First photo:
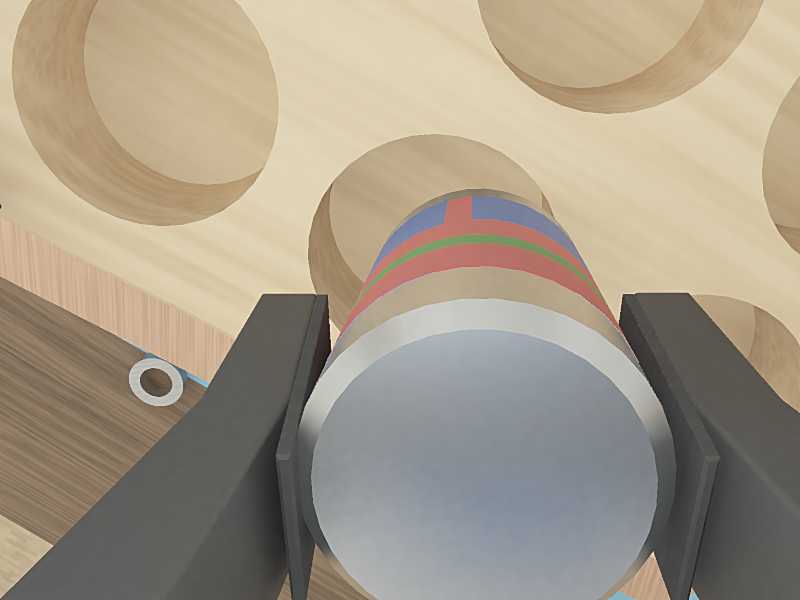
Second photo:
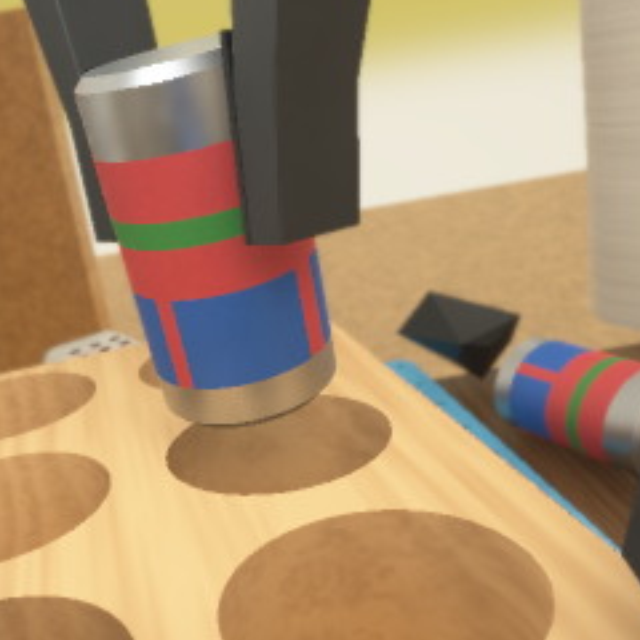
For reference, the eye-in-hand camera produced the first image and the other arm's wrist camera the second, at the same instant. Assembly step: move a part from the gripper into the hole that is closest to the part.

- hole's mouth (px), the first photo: [433, 260]
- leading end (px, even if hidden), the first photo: [477, 290]
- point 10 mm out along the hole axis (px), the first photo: [432, 282]
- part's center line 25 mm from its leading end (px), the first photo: [478, 344]
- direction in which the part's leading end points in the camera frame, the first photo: [0.09, -0.30, 0.95]
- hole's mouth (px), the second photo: [277, 439]
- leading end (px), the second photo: [251, 387]
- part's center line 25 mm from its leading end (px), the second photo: [223, 266]
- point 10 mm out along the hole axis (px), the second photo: [269, 391]
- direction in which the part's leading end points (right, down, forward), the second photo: [0.22, 0.85, 0.48]
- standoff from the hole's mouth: 8.7 mm
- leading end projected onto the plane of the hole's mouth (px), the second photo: [258, 427]
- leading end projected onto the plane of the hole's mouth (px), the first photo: [475, 271]
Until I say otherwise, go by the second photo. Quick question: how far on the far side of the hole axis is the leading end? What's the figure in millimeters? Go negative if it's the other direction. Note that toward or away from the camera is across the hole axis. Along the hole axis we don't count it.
+6.8
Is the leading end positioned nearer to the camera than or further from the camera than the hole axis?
further
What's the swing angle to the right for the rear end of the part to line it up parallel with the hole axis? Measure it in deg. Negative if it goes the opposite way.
+4
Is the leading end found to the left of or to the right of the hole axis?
left
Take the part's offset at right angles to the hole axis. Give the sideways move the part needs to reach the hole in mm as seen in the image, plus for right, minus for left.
+3.3 mm
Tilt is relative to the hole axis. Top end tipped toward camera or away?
toward
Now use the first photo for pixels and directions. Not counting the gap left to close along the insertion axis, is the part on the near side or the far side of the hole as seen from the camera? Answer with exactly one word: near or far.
far
